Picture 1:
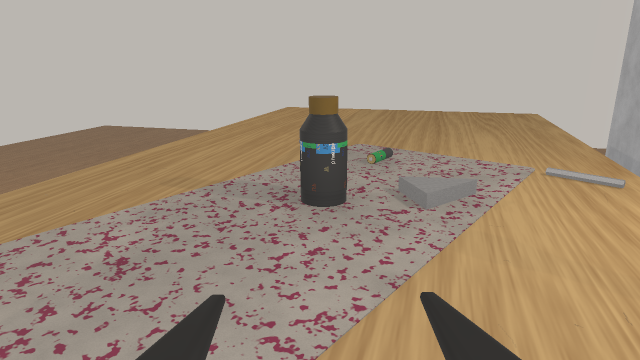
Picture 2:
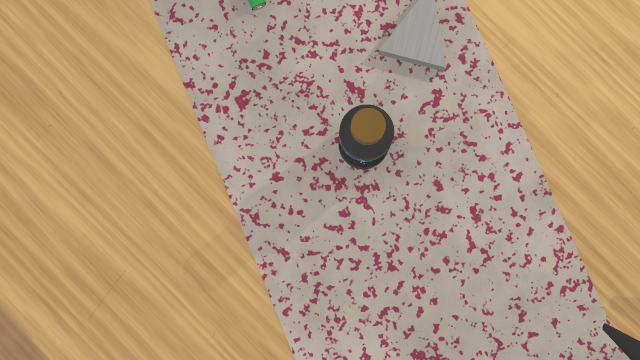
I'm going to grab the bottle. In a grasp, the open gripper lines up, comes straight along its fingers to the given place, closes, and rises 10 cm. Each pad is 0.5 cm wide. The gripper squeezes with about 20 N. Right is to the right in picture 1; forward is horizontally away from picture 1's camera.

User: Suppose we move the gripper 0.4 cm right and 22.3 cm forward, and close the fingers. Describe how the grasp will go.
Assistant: The fingers miss it, and close on air.

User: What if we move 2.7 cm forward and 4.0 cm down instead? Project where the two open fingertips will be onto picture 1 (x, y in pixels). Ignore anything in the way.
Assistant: (242, 341) and (402, 339)

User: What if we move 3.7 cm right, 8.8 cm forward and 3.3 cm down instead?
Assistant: (319, 267) and (444, 265)

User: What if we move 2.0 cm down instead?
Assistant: (228, 340) and (417, 337)

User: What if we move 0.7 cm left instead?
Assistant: (208, 298) and (403, 296)

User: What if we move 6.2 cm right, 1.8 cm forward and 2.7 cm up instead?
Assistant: (376, 217) and (559, 215)

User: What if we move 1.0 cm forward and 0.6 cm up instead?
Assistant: (229, 273) and (415, 271)

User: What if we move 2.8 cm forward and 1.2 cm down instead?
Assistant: (239, 289) and (405, 287)
